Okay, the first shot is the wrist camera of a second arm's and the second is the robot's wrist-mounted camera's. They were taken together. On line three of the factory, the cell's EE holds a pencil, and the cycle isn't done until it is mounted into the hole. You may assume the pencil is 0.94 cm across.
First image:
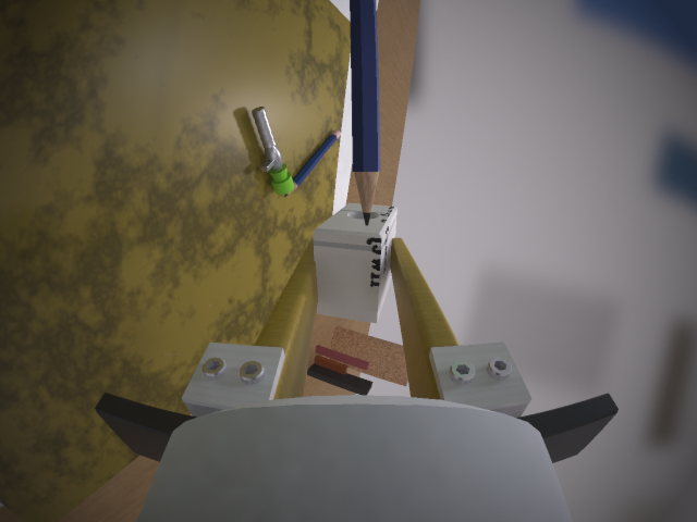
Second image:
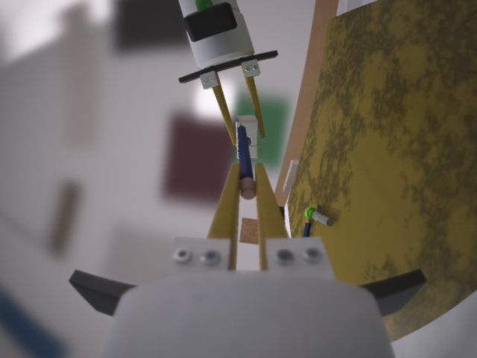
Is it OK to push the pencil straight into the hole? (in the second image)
Not yet. Swing the pencil's tail end 3° left and 5° toward the camera, pivoting on its leading end. Shift the pencil 6 mm right and 21 mm away from the camera. Then slide it straight in.
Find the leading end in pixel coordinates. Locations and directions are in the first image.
[366, 225]
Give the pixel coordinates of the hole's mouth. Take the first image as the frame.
[363, 214]
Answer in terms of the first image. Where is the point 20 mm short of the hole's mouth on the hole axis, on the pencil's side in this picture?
[364, 165]
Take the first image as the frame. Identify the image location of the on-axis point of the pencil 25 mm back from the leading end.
[366, 148]
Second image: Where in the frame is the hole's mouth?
[246, 141]
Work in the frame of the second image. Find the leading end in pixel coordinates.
[240, 123]
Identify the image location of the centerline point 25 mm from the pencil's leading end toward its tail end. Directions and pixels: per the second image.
[241, 132]
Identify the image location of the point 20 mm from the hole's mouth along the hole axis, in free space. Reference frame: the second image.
[246, 147]
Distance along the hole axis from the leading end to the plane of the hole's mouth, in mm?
2 mm
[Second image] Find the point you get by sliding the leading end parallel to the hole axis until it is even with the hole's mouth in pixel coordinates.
[240, 123]
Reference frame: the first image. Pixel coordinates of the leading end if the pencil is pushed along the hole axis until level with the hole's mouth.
[366, 231]
